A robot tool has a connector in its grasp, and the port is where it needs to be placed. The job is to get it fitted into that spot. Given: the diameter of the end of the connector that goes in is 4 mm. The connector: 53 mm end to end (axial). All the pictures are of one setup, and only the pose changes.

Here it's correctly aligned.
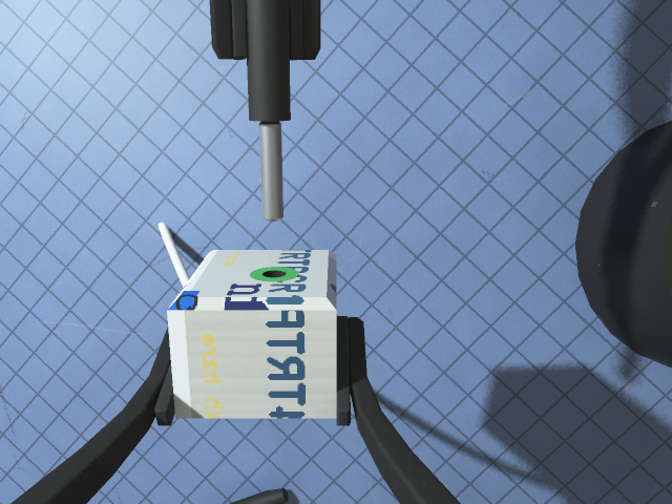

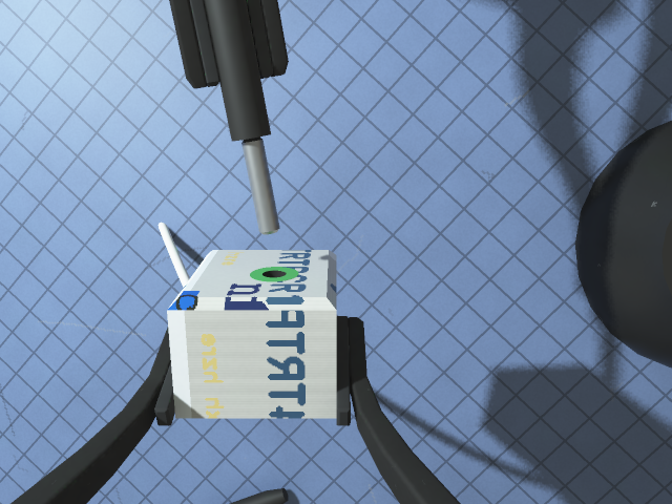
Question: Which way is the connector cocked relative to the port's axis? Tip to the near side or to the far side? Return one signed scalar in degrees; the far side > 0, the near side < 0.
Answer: -4
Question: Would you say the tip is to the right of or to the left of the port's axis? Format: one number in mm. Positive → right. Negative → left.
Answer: -1
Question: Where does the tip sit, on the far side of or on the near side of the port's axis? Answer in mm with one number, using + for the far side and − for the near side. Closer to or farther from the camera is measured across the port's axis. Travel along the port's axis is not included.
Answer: 3

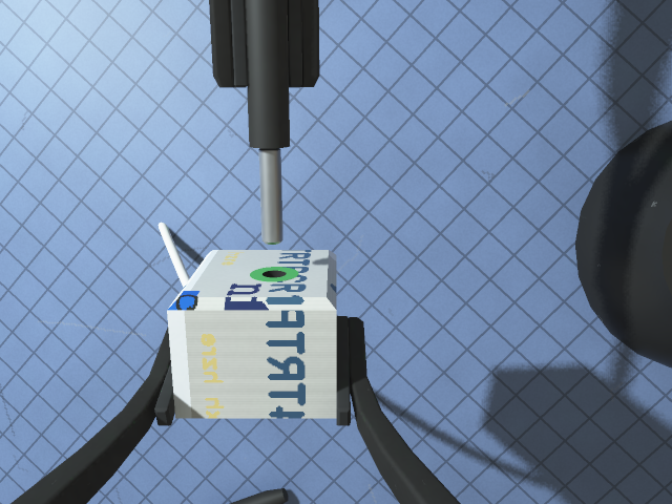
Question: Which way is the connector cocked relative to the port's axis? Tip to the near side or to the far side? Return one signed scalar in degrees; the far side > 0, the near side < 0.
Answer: 0
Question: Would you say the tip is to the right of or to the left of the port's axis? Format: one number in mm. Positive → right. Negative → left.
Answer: 0
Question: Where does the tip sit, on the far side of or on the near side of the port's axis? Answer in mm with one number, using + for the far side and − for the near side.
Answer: 1

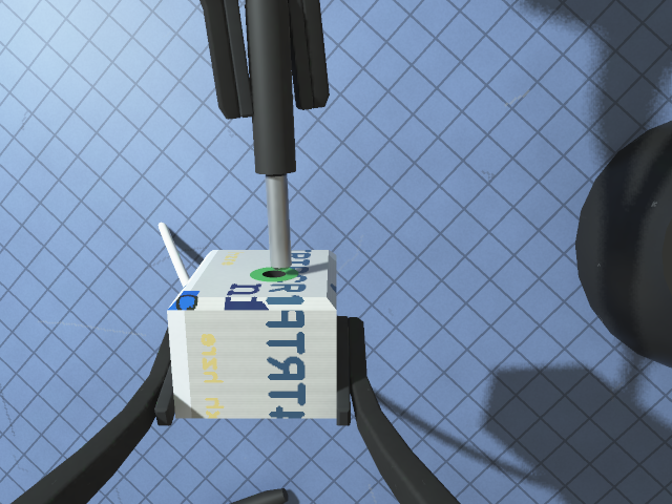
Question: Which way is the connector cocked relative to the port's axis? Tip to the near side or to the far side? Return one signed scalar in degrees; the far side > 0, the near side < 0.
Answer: -1
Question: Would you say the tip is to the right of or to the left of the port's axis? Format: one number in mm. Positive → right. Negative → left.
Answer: 1
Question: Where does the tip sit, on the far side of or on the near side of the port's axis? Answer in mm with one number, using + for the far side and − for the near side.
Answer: -1

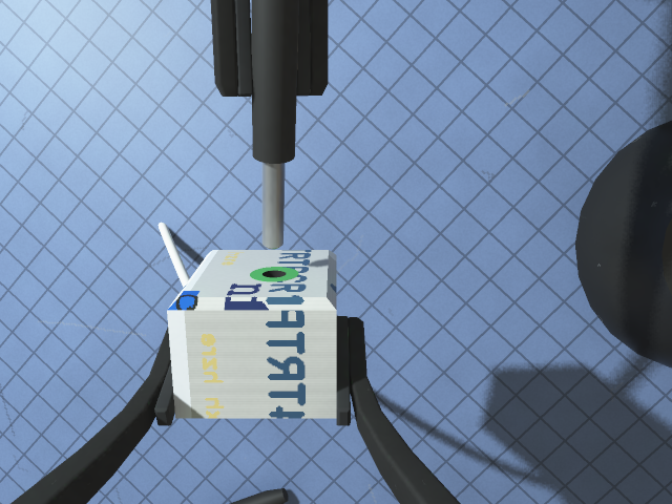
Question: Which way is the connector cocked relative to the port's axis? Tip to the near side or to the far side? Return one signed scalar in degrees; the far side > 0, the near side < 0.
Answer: 15
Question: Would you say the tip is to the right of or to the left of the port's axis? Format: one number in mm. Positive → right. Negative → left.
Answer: 0
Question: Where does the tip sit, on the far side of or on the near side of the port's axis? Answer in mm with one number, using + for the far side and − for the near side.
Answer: 1

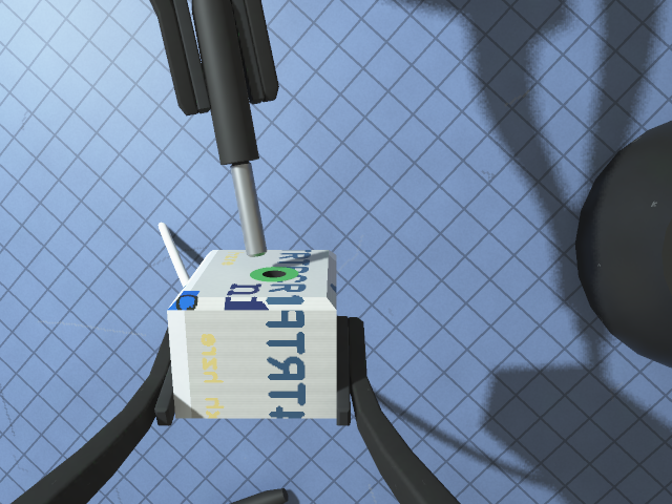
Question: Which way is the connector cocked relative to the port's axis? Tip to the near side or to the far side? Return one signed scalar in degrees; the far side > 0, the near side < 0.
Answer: -10
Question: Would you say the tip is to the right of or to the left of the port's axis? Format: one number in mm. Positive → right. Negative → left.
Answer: -3
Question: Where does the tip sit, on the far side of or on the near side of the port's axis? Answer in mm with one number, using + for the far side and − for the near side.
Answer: 3

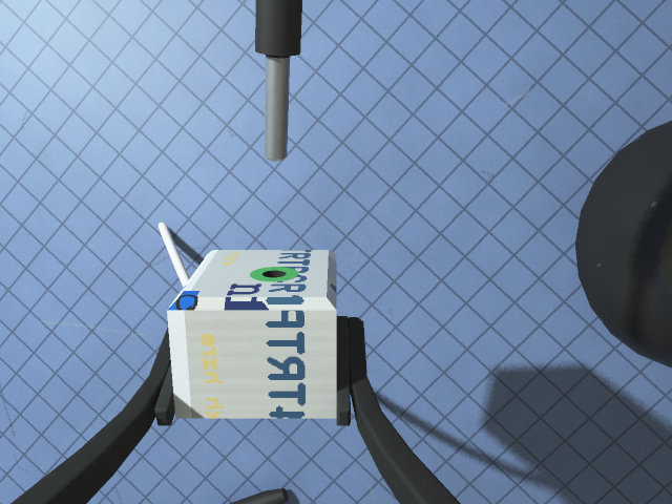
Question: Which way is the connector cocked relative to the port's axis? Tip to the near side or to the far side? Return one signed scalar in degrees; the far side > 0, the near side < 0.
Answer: 11
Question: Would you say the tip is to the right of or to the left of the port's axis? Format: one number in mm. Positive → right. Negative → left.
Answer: 1
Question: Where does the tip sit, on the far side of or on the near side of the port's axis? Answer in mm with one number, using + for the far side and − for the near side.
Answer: -3

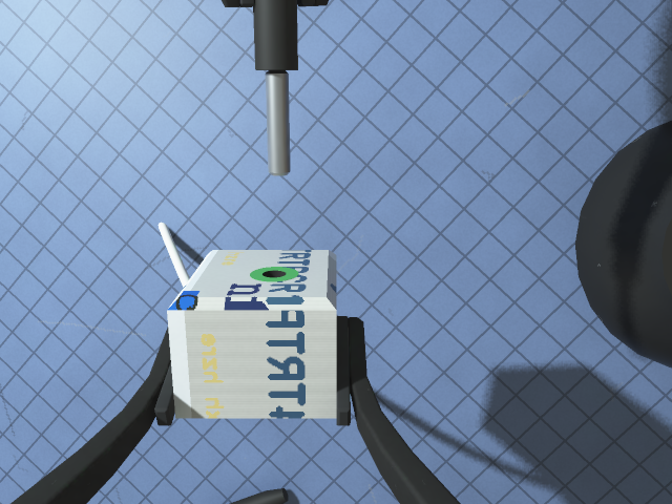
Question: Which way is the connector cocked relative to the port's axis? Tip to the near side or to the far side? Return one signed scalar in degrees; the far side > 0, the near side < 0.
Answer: 0
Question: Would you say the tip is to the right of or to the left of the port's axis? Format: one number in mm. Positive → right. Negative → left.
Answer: 1
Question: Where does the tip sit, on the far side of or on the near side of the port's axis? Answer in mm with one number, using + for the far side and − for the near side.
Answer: -1
